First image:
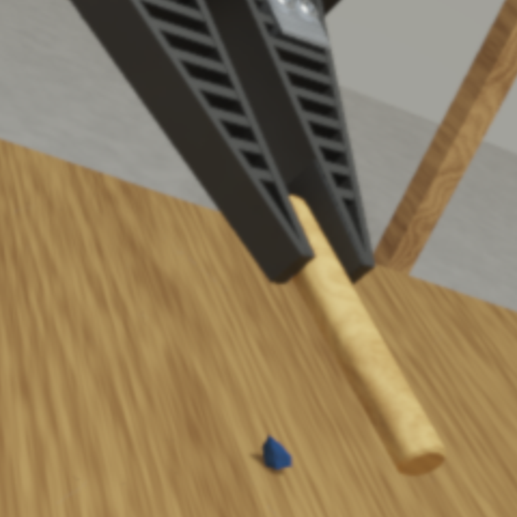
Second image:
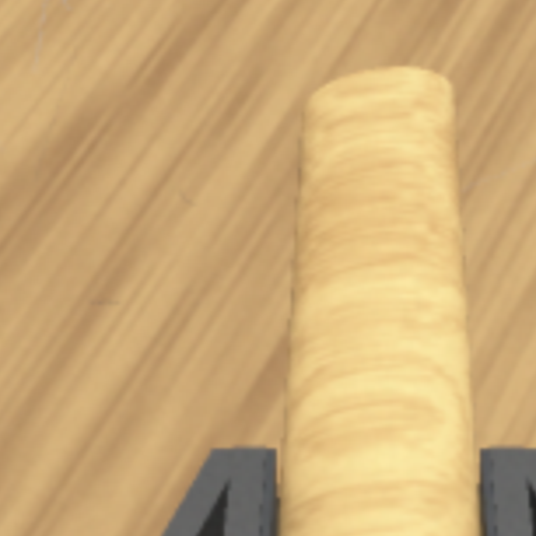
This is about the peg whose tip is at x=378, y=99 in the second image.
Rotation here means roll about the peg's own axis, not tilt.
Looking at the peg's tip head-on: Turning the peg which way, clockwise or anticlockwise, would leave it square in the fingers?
anticlockwise
